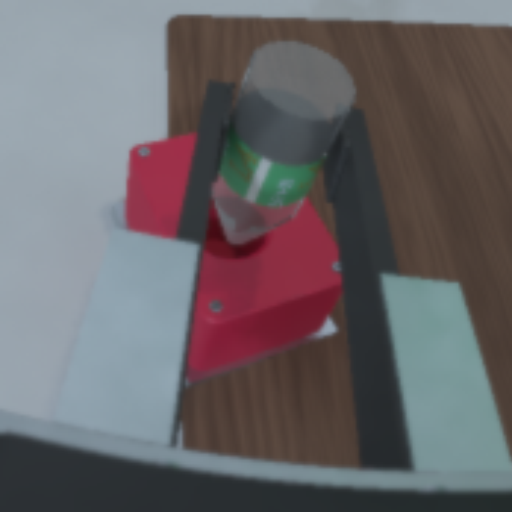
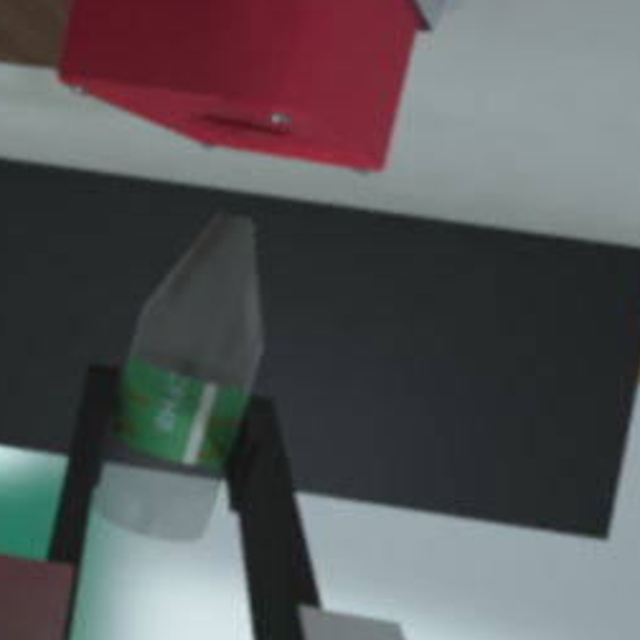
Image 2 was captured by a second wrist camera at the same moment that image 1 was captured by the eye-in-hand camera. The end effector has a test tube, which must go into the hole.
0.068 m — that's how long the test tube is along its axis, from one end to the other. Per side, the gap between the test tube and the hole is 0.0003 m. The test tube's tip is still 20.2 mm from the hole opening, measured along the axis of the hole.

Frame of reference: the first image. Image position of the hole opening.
[229, 223]
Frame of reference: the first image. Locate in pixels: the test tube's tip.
[236, 235]
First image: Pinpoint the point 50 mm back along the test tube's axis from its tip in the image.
[281, 128]
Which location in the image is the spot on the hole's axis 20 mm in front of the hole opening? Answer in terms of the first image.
[239, 187]
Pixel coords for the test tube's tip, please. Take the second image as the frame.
[236, 216]
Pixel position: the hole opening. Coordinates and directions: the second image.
[247, 131]
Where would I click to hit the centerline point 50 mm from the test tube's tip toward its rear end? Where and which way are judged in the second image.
[170, 436]
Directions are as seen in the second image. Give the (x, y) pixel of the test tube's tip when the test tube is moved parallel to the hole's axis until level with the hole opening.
[256, 121]
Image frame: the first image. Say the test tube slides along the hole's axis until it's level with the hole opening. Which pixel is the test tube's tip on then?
[226, 269]
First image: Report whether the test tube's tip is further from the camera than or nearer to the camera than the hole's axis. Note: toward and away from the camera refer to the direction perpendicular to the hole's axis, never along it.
Nearer
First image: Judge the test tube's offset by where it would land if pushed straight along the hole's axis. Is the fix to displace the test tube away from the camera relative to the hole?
Yes
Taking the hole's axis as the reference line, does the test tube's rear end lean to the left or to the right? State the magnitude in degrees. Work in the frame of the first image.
Right, 4°
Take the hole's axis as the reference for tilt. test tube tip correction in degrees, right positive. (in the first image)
4
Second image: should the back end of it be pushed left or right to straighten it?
right
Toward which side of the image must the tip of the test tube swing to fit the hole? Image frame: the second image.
Left
